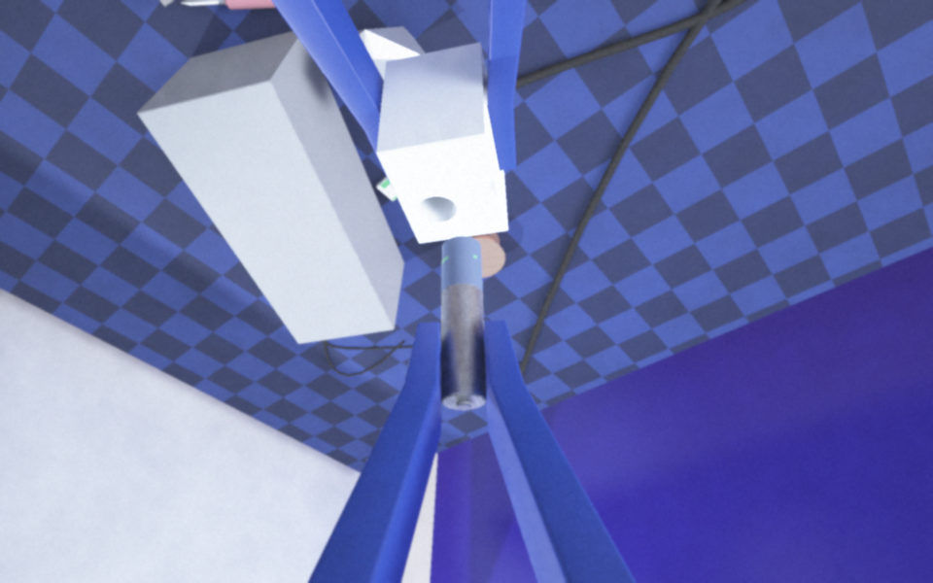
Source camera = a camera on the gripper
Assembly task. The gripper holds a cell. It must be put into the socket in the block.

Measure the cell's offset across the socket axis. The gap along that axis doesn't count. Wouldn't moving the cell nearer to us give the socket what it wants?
No
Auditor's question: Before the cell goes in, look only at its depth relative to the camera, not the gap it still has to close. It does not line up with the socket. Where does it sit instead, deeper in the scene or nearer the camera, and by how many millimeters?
Nearer the camera, 2.0 mm
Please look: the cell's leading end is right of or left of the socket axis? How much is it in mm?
6.7 mm right
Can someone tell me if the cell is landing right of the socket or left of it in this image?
It's landing right of it.
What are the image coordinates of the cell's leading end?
(461, 246)
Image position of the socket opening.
(437, 209)
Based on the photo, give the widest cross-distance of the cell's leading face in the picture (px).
37
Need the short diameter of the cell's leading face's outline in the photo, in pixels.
22
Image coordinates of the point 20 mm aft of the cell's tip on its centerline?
(462, 310)
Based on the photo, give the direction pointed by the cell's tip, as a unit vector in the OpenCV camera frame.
[-0.02, -0.85, 0.53]
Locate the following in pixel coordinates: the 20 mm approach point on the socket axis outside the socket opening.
(436, 267)
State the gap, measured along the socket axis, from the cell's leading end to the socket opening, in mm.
14.7
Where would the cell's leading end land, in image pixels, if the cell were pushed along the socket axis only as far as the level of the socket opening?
(460, 205)
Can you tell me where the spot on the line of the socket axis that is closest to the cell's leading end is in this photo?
(436, 251)
